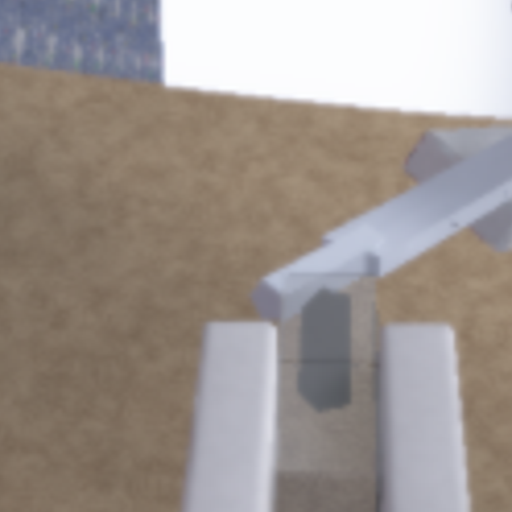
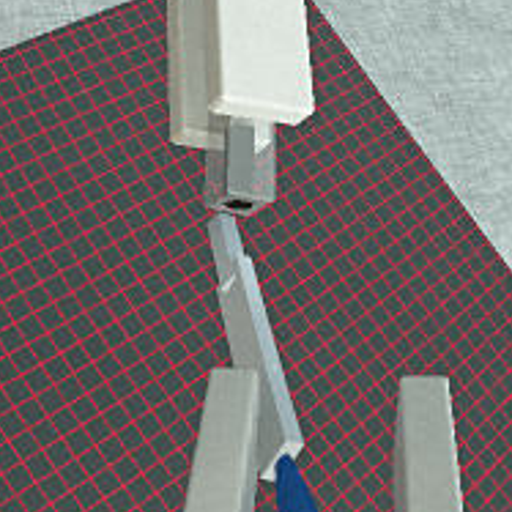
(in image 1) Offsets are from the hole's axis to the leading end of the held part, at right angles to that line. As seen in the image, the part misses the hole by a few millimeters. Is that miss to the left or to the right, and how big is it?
To the left, 5 mm

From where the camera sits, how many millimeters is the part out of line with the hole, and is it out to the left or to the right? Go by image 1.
5 mm, to the left

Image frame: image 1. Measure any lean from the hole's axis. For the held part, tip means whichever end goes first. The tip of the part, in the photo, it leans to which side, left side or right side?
left

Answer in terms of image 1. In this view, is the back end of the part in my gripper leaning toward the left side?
No

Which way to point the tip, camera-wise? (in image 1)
Away from the camera.

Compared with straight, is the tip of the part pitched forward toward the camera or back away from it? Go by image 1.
The tip is pitched forward toward the camera.
